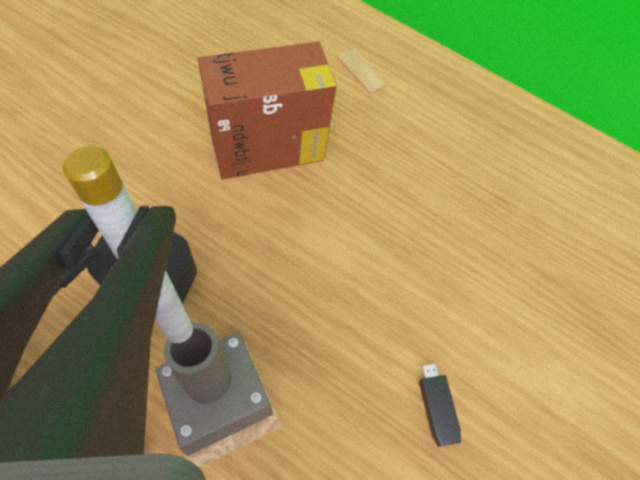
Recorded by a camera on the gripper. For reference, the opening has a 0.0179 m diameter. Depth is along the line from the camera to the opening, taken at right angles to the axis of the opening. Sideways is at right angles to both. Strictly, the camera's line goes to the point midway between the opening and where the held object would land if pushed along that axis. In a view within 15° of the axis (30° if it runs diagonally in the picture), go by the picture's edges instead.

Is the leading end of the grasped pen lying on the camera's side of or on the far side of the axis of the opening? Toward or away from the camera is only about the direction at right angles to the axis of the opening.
camera's side
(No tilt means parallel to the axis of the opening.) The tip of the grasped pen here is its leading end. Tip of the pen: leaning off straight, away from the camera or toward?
Away
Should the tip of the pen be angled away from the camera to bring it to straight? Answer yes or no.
no
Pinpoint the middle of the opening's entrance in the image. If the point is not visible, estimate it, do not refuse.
[191, 347]
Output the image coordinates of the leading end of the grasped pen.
[185, 342]
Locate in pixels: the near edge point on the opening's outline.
[199, 363]
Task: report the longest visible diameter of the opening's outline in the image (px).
44 px
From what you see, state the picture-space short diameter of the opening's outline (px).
37 px
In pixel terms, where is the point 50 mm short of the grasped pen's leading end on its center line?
[152, 282]
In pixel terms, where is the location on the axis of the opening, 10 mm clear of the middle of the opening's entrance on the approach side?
[186, 337]
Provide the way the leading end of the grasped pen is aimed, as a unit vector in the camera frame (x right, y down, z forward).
[-0.03, 0.55, 0.84]
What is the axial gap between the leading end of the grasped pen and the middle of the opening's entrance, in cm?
1.70 cm
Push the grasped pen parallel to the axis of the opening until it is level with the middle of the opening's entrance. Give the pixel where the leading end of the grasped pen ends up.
[194, 358]
